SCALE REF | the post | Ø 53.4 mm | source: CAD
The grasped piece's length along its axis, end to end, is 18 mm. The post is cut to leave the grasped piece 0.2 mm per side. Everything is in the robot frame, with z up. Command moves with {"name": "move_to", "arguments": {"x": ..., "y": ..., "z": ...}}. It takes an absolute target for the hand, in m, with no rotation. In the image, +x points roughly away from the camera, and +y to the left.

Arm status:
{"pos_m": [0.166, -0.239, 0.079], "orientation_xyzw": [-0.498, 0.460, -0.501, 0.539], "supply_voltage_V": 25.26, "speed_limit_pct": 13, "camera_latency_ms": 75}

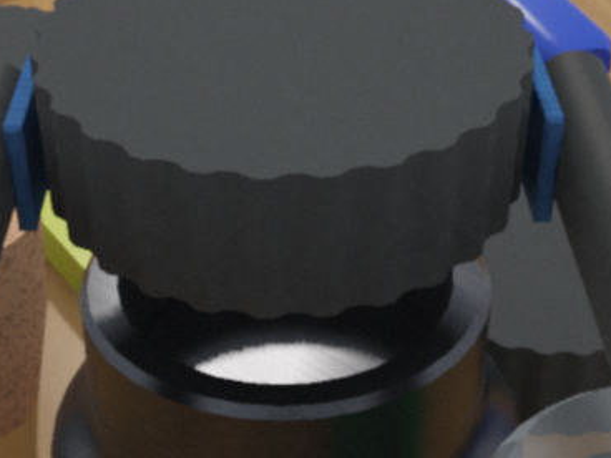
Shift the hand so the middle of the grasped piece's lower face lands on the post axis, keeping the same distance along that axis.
{"name": "move_to", "arguments": {"x": 0.166, "y": -0.239, "z": 0.079}}
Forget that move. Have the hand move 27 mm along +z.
{"name": "move_to", "arguments": {"x": 0.166, "y": -0.239, "z": 0.106}}
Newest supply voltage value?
25.26 V
